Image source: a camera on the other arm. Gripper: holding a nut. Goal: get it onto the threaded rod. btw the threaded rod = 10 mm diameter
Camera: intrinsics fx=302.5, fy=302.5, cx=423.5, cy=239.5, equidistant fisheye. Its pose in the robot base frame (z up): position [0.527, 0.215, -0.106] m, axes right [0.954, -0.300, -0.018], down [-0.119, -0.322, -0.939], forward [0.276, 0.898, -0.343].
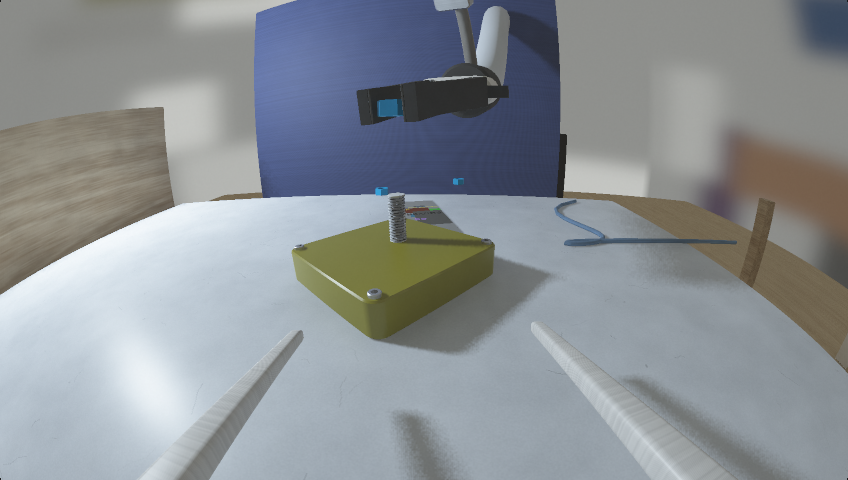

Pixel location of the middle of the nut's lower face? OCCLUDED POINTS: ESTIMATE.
(393, 116)
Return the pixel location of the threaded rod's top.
(396, 194)
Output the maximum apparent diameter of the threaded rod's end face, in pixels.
17 px
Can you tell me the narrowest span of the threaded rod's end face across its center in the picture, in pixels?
3 px
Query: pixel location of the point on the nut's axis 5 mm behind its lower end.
(393, 106)
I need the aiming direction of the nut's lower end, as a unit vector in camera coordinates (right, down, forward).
[0.01, 0.93, 0.38]
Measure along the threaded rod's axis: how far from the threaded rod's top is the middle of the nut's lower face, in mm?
42.8 mm
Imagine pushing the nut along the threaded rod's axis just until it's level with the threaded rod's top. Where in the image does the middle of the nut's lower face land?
(396, 194)
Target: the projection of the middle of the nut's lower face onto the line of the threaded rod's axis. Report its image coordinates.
(393, 116)
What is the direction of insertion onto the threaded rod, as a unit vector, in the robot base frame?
[0.00, 0.00, -1.00]
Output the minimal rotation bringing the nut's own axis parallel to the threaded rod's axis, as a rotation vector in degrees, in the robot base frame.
[-2, 0, 0]
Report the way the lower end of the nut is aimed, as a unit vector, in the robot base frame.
[0.00, 0.04, -1.00]
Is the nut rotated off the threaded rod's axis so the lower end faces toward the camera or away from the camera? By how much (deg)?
Away, 2°
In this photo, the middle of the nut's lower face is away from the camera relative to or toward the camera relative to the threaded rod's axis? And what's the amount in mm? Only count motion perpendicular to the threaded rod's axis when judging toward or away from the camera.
Hard to tell from this view: somewhere between 8.0 mm toward and 4.0 mm away. A closer look or another angle would help.
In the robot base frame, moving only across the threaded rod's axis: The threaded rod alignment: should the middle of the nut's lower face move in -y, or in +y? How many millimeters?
-y, 0.2 mm
